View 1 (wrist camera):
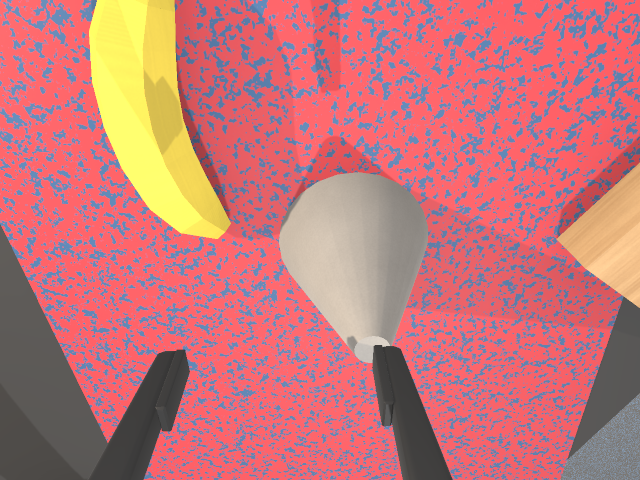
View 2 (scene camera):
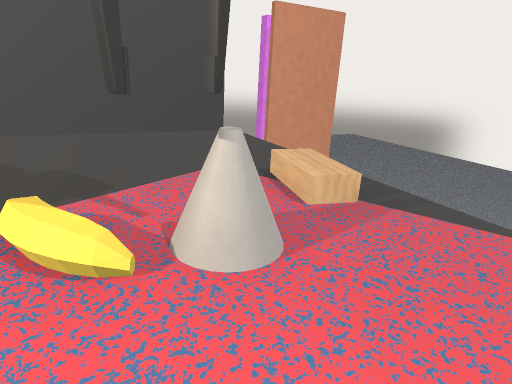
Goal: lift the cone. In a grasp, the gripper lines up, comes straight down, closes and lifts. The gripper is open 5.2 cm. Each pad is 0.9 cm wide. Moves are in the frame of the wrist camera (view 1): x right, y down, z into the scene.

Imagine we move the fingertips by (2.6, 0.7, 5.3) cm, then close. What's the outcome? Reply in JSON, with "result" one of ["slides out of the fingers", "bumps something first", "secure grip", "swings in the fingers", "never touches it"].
{"result": "slides out of the fingers"}

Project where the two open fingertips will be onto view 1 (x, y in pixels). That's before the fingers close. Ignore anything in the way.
(292, 340) and (421, 337)
